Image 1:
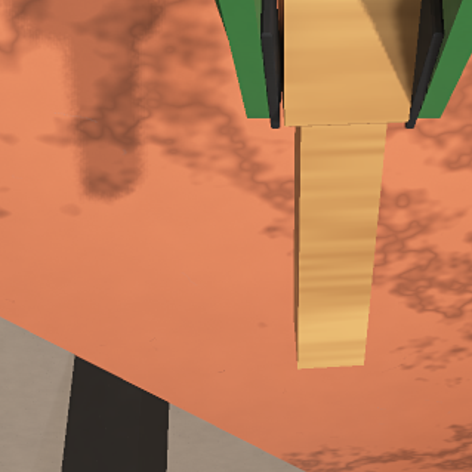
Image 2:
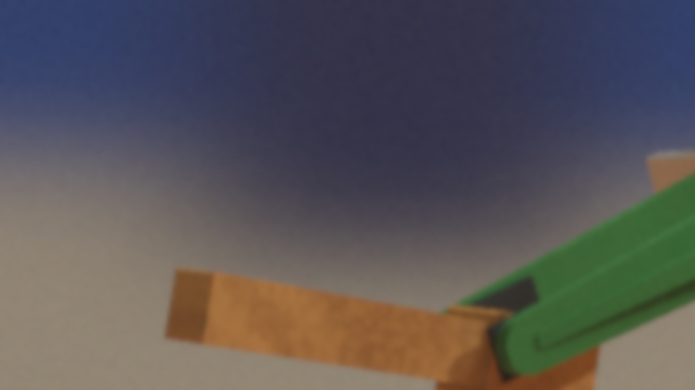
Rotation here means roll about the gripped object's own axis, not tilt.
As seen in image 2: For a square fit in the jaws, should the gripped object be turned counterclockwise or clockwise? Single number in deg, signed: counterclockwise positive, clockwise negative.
4
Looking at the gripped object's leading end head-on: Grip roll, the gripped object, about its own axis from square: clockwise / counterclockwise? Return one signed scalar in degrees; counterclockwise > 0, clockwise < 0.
-4
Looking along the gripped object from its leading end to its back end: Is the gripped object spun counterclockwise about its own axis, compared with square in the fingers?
No
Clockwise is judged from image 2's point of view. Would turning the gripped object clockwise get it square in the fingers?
No
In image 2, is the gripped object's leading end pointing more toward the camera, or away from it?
Toward
